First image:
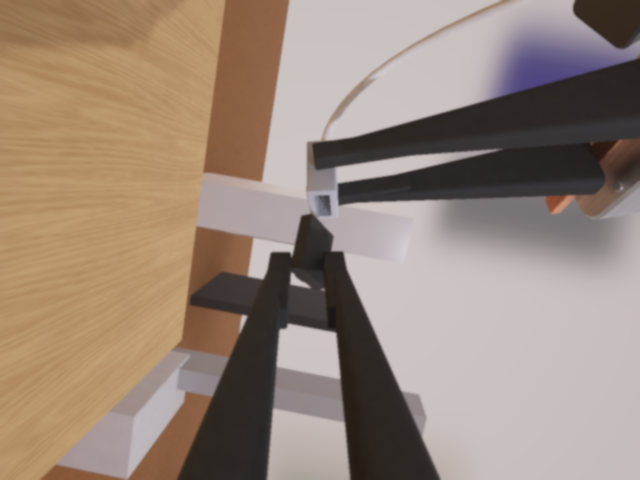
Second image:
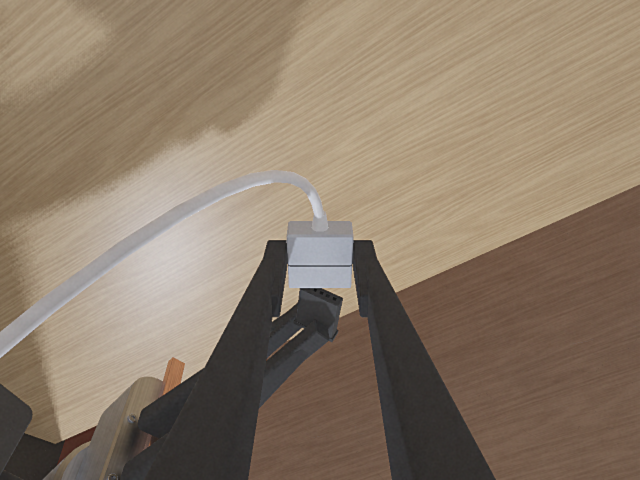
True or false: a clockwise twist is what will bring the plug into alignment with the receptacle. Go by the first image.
True
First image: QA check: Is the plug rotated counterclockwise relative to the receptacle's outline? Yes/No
Yes
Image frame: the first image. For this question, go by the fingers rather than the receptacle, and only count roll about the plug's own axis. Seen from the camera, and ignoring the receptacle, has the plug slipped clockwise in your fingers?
No
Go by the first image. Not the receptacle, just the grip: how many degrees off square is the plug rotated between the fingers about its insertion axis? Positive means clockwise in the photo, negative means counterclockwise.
-31°
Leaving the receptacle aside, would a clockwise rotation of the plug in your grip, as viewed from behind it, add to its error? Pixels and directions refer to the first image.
No
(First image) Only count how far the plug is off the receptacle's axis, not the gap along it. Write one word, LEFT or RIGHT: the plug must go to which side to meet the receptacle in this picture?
RIGHT
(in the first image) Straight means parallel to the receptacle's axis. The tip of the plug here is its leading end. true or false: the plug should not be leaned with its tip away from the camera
true
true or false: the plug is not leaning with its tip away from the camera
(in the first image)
false
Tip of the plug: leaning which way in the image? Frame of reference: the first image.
Right
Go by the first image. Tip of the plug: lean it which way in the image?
Left
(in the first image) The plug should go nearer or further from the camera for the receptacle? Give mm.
Nearer, 0.7 mm.
